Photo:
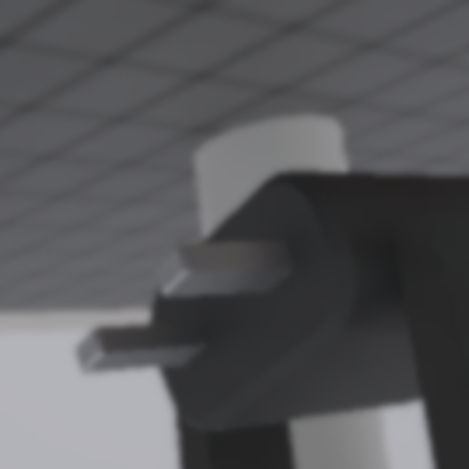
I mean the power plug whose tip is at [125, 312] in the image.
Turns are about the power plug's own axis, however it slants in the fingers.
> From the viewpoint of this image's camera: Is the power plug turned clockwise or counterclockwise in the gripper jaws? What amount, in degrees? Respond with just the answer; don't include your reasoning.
Counterclockwise, 18.1°
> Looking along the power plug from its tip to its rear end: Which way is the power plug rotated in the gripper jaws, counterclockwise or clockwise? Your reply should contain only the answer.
Counterclockwise
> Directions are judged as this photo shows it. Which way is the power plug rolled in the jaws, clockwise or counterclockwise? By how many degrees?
Counterclockwise, 18.1°
